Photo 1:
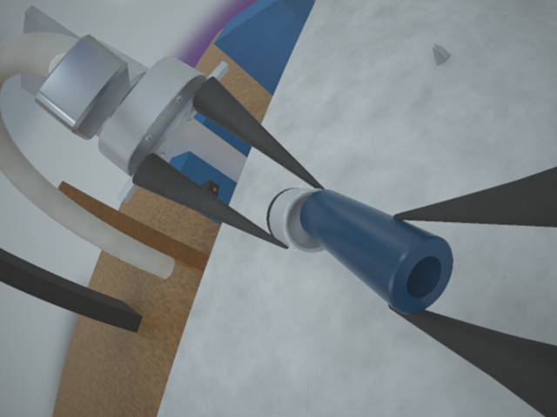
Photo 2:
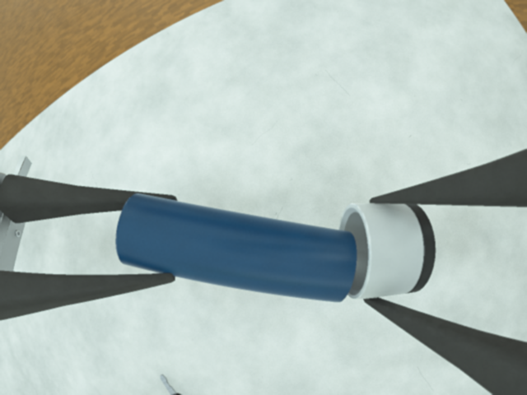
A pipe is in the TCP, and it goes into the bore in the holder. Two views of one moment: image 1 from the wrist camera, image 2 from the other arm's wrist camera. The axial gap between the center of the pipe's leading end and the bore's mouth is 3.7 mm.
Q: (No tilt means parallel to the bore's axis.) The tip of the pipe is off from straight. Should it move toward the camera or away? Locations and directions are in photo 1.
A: toward
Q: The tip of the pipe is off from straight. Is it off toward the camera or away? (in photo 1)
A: away
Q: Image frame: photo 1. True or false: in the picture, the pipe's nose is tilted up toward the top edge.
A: True
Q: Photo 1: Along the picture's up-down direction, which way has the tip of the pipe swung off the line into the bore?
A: Upward
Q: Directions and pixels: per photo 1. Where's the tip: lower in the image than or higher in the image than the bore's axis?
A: higher
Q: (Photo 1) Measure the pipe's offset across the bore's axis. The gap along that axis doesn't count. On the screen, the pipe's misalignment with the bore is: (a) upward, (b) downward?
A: (a) upward
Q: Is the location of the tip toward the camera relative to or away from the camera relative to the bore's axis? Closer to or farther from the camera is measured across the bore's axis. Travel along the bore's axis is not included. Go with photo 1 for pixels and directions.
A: away
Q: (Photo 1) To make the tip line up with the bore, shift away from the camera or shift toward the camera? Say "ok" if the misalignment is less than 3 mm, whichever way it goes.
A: toward
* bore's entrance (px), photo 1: (314, 222)
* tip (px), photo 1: (324, 214)
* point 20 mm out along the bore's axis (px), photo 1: (330, 226)
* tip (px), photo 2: (342, 266)
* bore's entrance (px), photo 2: (351, 251)
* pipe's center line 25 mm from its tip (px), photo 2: (290, 259)
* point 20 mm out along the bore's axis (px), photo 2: (308, 253)
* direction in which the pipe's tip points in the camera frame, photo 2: [0.98, 0.18, 0.05]
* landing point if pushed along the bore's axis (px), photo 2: (349, 266)
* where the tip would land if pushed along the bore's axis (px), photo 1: (321, 214)
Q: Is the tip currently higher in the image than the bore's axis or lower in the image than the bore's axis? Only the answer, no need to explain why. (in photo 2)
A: lower
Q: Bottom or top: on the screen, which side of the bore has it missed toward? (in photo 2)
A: bottom
